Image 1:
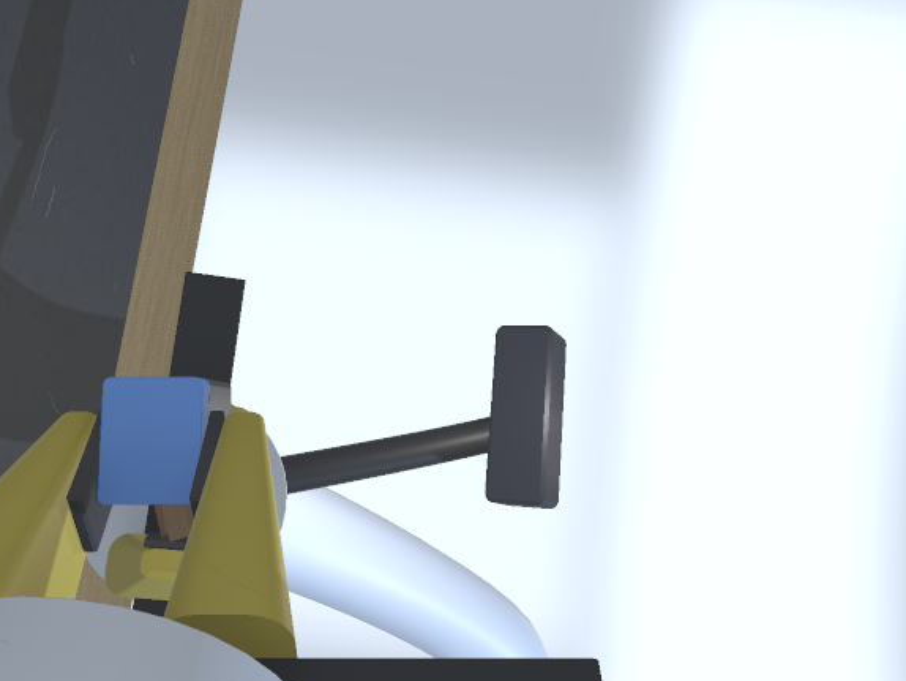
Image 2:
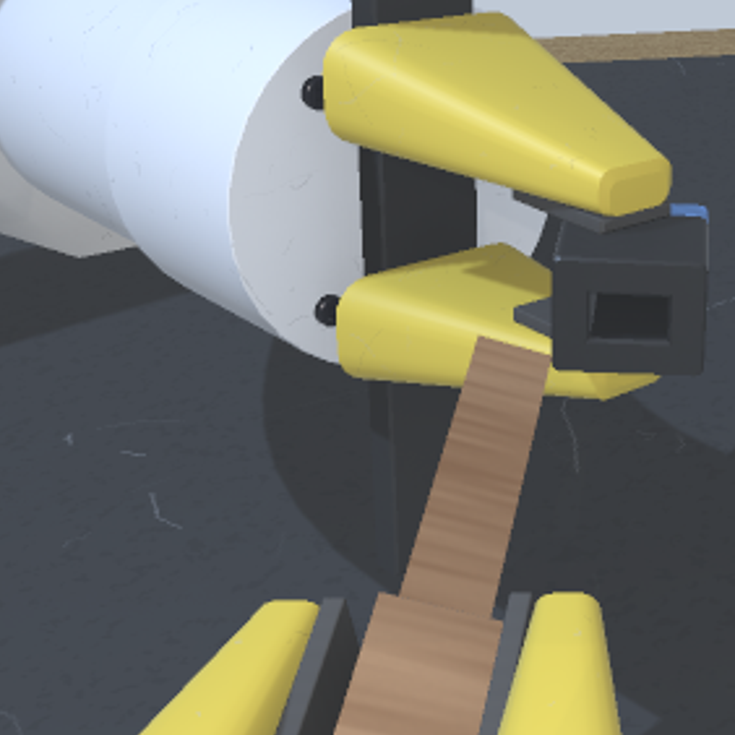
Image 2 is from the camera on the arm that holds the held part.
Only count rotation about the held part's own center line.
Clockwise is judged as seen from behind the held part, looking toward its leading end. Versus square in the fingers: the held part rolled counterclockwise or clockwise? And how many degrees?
22 degrees clockwise
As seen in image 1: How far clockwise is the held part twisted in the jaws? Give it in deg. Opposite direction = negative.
-22
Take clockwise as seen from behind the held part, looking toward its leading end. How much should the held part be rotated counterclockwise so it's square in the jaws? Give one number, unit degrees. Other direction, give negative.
+22
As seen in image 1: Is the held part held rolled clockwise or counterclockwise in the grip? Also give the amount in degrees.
22 degrees counterclockwise
